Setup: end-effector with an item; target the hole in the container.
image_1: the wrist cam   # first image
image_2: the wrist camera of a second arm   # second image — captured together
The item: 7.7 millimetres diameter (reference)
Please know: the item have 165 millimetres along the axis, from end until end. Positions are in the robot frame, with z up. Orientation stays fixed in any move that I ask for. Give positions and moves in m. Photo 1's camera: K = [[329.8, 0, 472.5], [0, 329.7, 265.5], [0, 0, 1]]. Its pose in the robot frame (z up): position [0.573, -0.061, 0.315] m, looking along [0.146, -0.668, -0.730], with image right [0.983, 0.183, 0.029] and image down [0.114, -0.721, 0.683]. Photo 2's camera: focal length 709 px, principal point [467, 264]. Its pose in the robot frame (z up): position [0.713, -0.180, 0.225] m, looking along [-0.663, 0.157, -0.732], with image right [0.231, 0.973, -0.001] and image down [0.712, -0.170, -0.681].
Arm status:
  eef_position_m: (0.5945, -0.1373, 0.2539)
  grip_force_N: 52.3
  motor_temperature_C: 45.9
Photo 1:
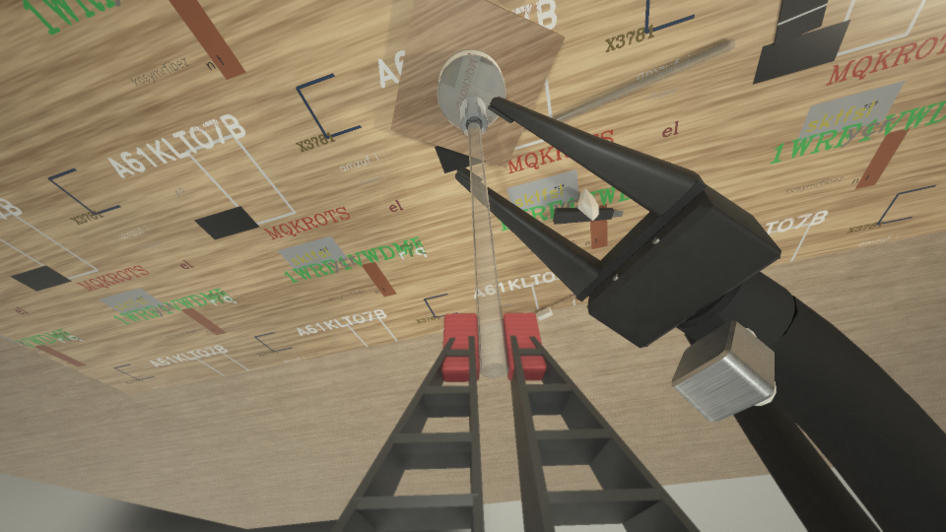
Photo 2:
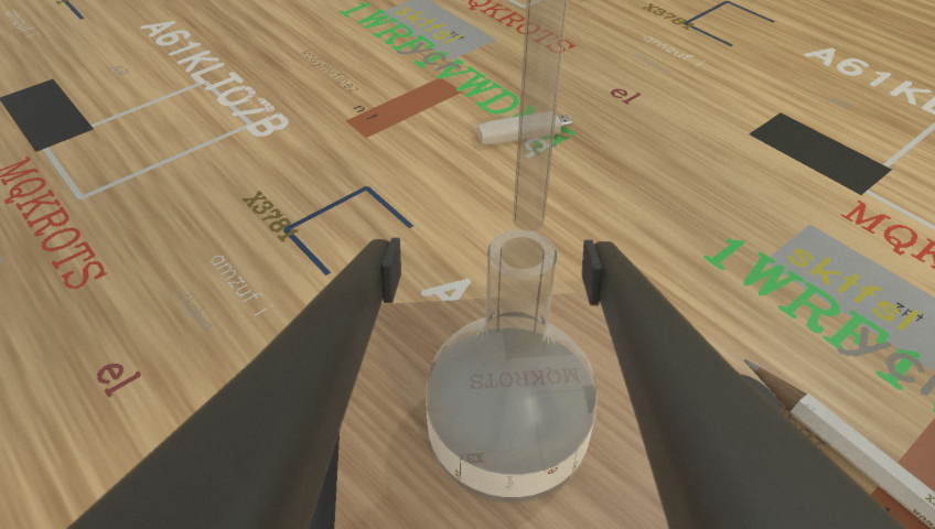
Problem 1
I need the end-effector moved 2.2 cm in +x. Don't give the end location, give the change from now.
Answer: (0.0220, 0.0000, 0.0000)
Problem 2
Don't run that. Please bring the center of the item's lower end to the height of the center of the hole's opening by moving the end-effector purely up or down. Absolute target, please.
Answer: (0.5945, -0.1373, 0.2435)
